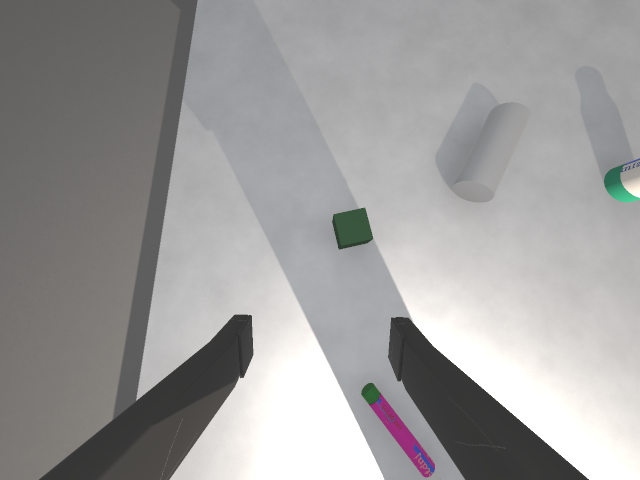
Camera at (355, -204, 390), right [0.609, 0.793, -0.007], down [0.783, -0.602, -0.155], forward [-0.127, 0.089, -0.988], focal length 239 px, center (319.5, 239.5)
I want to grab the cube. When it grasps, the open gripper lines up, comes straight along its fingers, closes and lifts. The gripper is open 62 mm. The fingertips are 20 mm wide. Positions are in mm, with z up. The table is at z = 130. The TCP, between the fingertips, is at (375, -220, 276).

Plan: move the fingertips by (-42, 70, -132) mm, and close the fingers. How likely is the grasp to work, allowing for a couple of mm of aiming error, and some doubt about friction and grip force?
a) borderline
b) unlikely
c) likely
c
